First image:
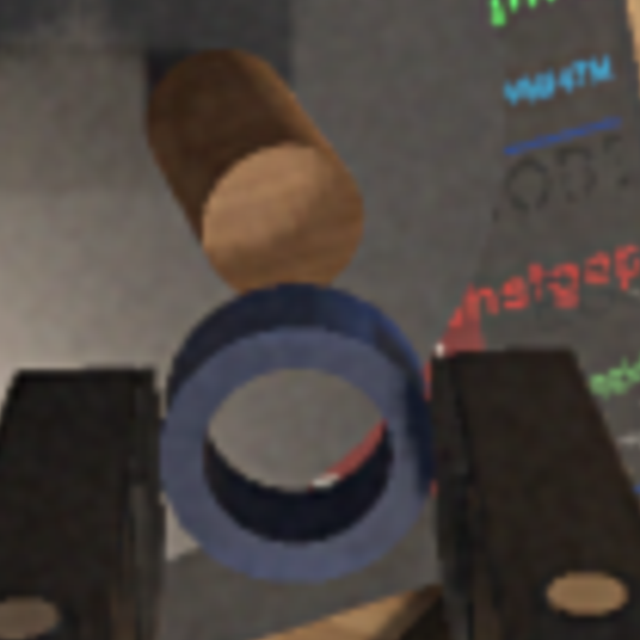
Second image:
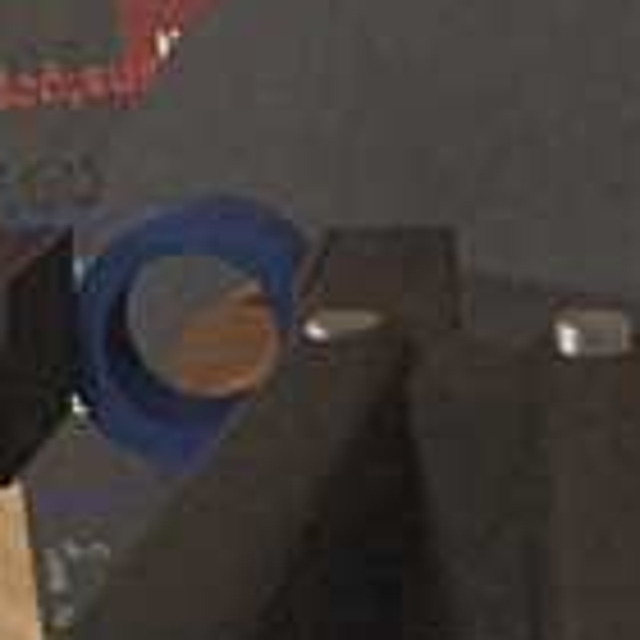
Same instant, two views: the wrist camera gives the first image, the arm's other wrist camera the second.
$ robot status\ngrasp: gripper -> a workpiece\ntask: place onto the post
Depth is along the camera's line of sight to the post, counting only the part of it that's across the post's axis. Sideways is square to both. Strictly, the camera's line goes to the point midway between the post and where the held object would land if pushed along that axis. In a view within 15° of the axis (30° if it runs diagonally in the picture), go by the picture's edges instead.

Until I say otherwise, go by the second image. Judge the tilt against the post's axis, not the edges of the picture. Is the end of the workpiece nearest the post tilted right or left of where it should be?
left
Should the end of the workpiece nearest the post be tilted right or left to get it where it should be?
right
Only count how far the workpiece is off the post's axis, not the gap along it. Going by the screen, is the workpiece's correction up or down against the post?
The correction is down on the screen.
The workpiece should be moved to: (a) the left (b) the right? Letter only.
a
